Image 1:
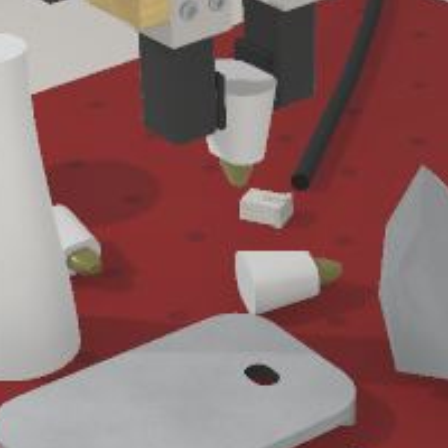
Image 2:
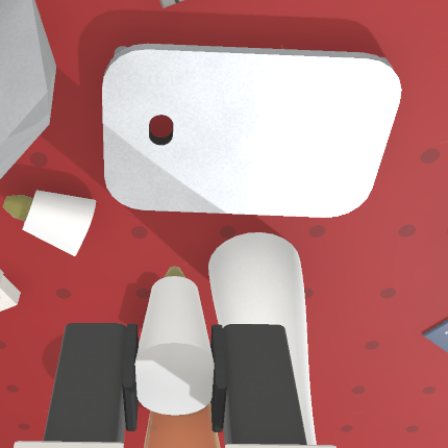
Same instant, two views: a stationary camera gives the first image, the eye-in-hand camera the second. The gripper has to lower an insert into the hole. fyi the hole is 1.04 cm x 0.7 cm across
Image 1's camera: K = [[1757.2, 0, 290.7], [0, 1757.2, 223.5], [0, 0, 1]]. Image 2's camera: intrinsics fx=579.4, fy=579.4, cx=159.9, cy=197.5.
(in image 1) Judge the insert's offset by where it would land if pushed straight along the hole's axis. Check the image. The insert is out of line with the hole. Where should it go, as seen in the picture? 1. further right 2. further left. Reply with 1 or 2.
1
